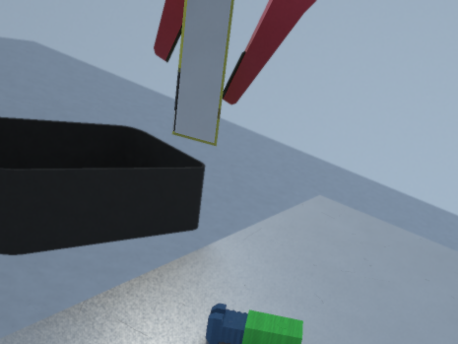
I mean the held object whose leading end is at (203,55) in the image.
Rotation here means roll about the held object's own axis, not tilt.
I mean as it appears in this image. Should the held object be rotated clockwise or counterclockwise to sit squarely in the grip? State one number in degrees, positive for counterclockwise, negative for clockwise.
-18
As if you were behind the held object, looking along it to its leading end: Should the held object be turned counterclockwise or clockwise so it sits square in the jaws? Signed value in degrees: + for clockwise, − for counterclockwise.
-18
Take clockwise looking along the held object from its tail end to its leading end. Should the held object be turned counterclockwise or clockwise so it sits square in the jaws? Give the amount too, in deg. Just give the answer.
Counterclockwise, 18°
